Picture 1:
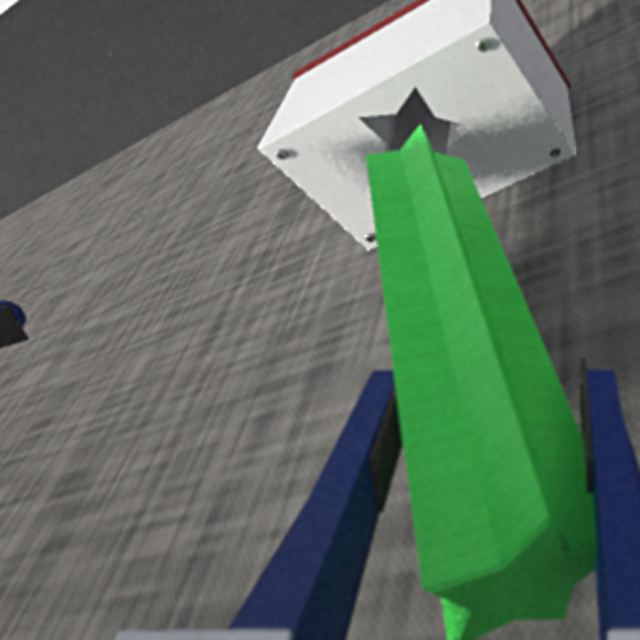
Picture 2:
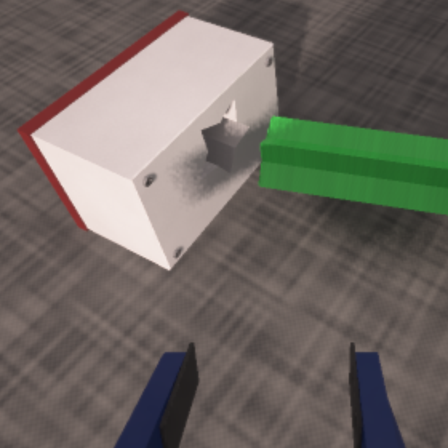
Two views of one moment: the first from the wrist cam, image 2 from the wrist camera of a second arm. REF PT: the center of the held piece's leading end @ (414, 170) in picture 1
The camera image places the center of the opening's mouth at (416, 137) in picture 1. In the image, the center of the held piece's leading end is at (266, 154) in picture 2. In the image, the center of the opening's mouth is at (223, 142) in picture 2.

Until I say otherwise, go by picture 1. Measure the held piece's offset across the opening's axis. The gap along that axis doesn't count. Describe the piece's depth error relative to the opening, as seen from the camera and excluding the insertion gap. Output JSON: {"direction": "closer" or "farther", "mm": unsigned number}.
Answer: {"direction": "closer", "mm": 1.8}
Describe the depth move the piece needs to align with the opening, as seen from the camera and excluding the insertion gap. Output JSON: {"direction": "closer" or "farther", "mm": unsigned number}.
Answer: {"direction": "farther", "mm": 1.8}
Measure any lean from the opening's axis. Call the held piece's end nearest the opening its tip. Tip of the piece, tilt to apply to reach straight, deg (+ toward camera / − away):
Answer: 12°
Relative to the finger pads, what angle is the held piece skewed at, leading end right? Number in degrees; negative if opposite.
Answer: -18
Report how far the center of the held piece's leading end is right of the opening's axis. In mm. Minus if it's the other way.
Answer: 1.5
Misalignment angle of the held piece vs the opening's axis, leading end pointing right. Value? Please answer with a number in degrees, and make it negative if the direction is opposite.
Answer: -12
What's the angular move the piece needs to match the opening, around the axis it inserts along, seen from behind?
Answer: 7 degrees counterclockwise
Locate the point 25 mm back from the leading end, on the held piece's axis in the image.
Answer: (426, 215)
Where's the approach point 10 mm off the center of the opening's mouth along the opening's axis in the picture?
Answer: (412, 155)
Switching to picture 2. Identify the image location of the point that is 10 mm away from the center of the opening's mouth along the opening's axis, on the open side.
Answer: (244, 150)
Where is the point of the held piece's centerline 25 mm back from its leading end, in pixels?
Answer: (328, 162)
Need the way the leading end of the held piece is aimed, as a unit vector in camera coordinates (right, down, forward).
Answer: [-0.98, -0.15, 0.12]
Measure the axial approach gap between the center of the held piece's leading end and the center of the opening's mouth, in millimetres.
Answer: 19.0
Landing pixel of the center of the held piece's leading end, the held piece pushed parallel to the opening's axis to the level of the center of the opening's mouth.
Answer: (227, 138)
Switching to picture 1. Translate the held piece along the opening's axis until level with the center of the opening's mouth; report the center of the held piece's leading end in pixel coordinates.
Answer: (421, 133)
